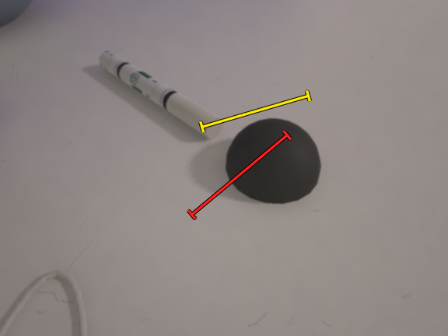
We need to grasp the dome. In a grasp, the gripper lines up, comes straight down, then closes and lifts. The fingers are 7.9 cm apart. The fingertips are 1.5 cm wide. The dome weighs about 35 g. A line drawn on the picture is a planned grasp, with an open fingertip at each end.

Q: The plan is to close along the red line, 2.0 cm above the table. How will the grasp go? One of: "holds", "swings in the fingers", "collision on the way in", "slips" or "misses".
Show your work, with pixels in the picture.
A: Open fingertips: (191, 214) and (287, 135)
Way in: a finger hits the dome at (289, 124).
Answer: collision on the way in
